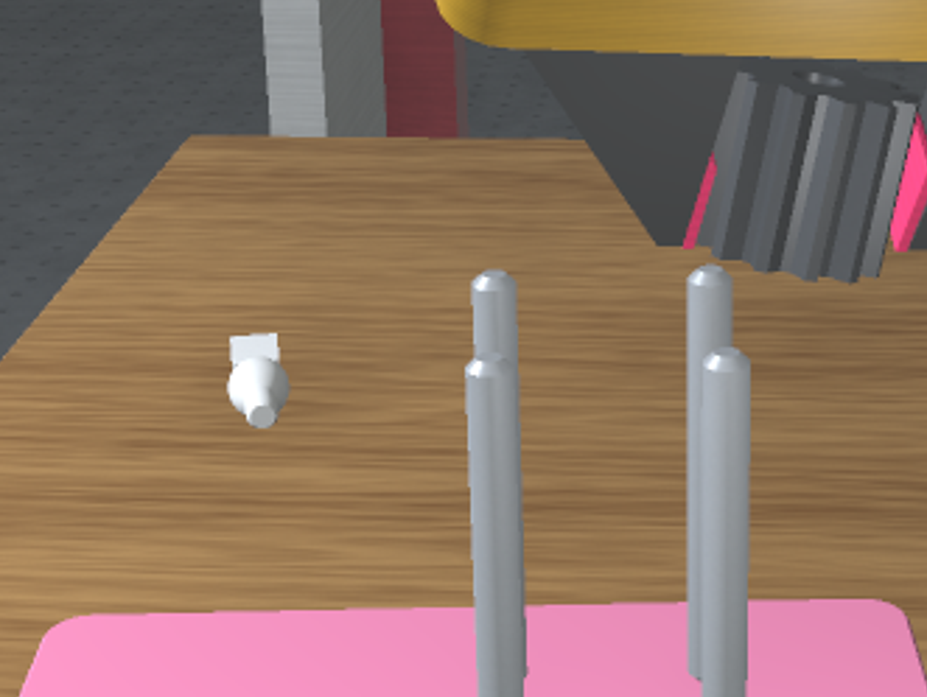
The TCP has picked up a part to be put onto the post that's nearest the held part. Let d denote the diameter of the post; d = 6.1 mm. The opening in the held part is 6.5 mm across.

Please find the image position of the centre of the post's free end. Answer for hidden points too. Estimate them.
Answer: x=726, y=352
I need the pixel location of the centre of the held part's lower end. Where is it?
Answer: x=780, y=249
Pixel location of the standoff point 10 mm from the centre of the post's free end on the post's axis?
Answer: x=727, y=277
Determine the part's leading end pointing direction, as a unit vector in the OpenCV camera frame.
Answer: [-0.18, 0.94, 0.30]
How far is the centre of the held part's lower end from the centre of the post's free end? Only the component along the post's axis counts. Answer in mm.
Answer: 13 mm
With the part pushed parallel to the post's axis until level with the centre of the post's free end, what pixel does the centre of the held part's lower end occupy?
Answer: x=778, y=347
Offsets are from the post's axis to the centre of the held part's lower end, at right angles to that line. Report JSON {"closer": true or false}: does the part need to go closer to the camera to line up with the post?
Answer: {"closer": true}
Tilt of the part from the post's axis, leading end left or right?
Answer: left
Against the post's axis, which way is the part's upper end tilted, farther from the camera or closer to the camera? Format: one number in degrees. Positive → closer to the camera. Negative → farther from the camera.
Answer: -5
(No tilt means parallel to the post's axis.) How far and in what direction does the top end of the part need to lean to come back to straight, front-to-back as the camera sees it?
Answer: 5° toward the camera
